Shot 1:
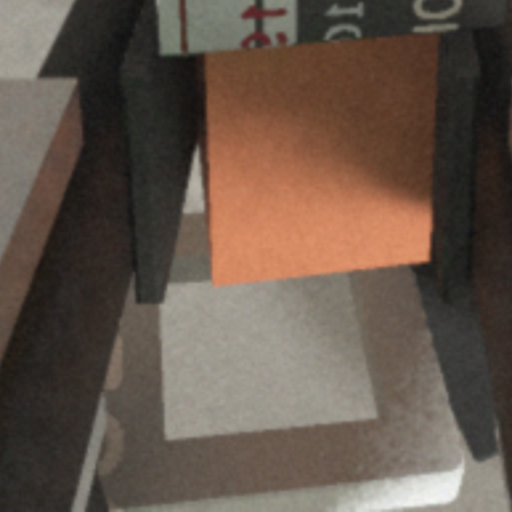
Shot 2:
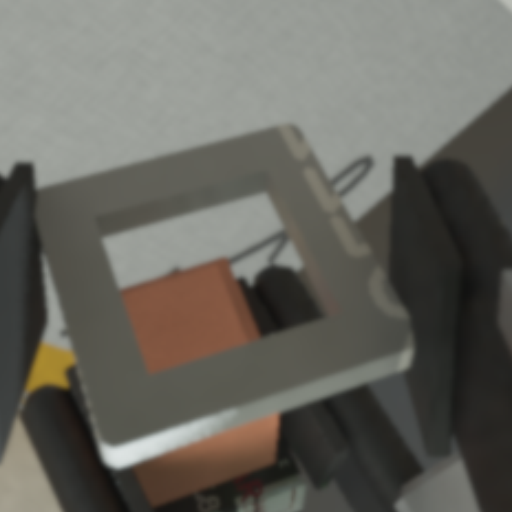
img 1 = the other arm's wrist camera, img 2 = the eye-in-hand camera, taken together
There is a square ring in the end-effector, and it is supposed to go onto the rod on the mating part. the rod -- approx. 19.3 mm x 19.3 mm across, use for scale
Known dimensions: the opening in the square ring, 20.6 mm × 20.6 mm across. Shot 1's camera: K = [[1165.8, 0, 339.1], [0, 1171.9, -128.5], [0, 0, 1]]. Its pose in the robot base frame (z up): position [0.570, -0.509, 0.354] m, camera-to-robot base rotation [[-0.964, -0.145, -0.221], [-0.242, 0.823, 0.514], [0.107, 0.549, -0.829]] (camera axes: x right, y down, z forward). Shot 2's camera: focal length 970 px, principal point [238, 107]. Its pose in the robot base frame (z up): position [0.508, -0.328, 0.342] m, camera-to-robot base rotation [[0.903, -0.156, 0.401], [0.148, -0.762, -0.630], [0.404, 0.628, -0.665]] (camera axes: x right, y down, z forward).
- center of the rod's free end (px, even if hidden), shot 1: [305, 213]
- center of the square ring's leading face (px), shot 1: [266, 333]
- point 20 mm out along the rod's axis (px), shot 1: [303, 359]
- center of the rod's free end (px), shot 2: [177, 335]
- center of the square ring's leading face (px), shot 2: [213, 285]
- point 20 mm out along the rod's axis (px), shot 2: [168, 247]
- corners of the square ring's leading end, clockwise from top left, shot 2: [32, 213], [293, 143], [418, 365], [107, 473]
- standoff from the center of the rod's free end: 13 mm
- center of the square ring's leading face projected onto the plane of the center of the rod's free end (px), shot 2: [215, 339]
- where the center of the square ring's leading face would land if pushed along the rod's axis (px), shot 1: [265, 233]
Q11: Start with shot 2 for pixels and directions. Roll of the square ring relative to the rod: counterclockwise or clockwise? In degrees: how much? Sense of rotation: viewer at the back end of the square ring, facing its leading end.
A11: 1° counterclockwise
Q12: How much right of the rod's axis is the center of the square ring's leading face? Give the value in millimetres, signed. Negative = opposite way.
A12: +4
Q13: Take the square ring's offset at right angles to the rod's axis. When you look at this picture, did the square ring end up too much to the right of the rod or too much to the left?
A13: right
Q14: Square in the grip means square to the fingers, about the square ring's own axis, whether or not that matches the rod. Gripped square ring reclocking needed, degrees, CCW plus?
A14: -20°
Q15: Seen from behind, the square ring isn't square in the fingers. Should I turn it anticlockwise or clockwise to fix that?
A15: clockwise
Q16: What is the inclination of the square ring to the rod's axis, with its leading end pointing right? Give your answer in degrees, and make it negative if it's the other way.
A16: -1
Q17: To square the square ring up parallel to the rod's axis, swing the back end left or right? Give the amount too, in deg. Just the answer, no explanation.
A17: 1° left
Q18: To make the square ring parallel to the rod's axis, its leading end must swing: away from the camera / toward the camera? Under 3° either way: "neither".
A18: away
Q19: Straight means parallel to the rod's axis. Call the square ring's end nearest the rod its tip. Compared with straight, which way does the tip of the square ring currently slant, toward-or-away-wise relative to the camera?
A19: Toward the camera
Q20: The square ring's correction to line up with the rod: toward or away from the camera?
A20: Away
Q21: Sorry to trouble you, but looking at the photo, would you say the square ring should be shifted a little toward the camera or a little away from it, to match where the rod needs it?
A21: away
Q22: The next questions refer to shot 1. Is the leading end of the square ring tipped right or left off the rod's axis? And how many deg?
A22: 3° right
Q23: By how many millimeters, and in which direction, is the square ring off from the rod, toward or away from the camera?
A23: 3 mm toward the camera
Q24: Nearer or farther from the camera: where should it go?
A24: farther
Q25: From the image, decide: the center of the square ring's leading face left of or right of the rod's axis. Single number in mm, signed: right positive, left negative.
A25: -4
